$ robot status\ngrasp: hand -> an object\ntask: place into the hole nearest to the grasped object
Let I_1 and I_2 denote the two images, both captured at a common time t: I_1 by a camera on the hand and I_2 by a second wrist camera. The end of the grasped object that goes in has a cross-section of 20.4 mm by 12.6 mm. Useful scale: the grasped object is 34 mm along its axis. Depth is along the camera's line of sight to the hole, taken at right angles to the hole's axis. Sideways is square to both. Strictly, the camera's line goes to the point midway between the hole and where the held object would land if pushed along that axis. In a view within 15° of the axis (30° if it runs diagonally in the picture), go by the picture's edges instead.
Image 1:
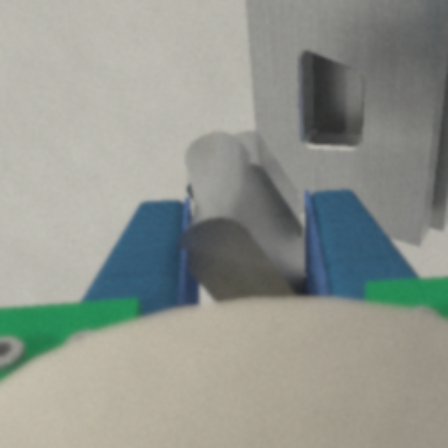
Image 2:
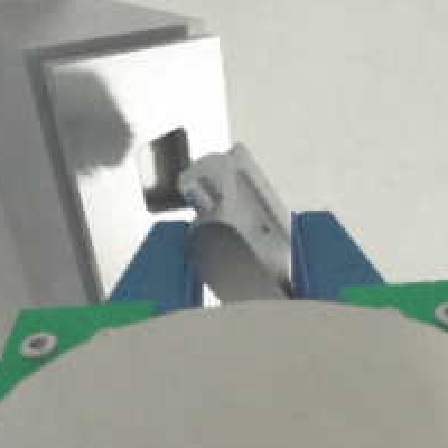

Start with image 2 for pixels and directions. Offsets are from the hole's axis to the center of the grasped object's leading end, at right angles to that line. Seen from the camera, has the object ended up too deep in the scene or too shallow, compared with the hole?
Too deep

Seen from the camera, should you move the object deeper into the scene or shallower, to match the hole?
Shallower

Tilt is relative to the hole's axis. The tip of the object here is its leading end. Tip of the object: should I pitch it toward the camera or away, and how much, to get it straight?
Toward, 21°

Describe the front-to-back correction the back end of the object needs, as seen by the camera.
Leaning away from the camera

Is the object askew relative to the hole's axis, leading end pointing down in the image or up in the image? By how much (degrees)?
up, 25 degrees

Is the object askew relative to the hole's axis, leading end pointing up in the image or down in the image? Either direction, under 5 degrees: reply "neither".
up

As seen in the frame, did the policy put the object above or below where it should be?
Above

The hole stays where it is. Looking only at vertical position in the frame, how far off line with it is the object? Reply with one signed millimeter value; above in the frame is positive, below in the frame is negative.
+5 mm

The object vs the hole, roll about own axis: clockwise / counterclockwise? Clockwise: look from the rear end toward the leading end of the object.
counterclockwise

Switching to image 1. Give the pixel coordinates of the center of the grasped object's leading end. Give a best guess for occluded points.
[247, 176]

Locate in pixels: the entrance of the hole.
[330, 106]

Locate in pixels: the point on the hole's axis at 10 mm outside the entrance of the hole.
[307, 131]

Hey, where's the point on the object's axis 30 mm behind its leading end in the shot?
[254, 282]

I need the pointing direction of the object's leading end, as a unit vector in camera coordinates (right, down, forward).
[-0.10, -0.57, 0.82]

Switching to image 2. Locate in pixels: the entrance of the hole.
[167, 174]

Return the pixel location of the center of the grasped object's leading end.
[240, 190]

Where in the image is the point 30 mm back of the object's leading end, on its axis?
[246, 277]

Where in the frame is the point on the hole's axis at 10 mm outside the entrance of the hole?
[188, 188]

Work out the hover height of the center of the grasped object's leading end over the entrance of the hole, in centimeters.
2.4 cm

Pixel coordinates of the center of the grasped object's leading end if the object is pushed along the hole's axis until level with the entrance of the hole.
[184, 158]

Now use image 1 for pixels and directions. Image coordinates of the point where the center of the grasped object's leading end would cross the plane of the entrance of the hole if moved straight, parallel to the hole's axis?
[307, 113]
